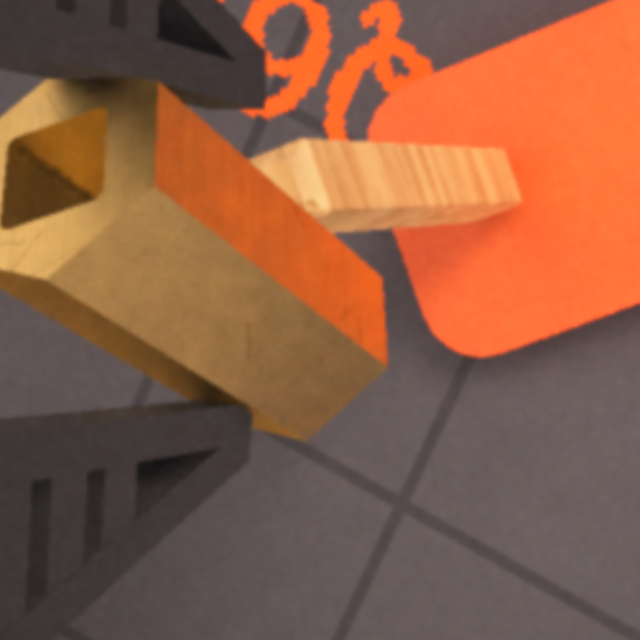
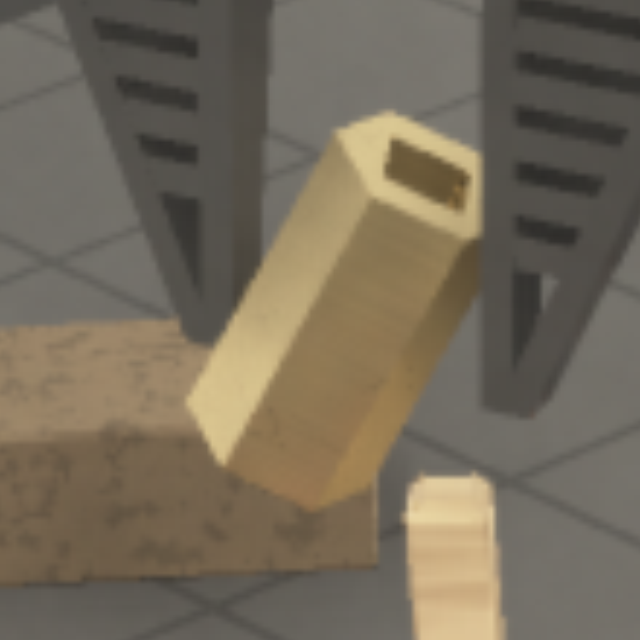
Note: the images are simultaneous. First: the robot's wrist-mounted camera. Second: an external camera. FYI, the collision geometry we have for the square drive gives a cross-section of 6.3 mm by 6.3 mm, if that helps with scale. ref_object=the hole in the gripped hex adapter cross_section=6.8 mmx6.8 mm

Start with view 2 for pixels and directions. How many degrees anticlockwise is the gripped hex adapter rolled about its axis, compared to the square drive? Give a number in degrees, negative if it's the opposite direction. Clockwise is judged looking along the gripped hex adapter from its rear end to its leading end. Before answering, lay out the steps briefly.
Across its leading end, its midline runs from (190, 407) to (360, 488)
Matched to the square drive, that would run from (190, 408) to (360, 487)
So it's rolled about 1° clockwise
So: -1
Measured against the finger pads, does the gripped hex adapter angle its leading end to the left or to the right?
Left
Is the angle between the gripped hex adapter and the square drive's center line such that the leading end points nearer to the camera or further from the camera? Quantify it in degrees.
9° further
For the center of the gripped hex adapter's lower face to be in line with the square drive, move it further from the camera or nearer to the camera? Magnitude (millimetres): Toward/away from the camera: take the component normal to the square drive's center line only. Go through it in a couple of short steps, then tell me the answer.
View 2: leading end at (275, 447), square drive at (447, 488)
View 1: leading end at (305, 349), square drive at (275, 188)
Let g be the gap along the axis, d the offset away from view 2's camera, and s the offset to the right in view 2
s ≈ -12.9 mm
In view 2 it looks 3.9 mm out along the axis: 0.89 g + 0.45 d + 0.01 s = 3.9
In view 1 it looks -1.9 mm out along the axis: 0.51 g + 0.78 d + 0.37 s = -1.9
Solving: g = 4.0 mm, d = 1.1 mm
So: 1.1 mm nearer
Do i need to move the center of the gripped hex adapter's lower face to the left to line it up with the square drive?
No
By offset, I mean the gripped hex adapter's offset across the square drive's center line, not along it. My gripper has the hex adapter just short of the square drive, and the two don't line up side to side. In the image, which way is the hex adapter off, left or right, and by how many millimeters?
Left, 12.9 mm
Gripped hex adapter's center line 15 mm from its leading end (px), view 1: (183, 260)
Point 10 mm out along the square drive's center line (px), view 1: (199, 189)
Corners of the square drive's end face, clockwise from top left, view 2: (415, 473), (482, 472), (479, 502), (411, 504)
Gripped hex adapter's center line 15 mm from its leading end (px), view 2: (358, 299)
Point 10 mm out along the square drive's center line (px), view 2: (437, 370)
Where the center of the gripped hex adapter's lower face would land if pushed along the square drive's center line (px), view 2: (279, 492)
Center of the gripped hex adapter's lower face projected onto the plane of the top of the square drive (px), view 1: (331, 343)
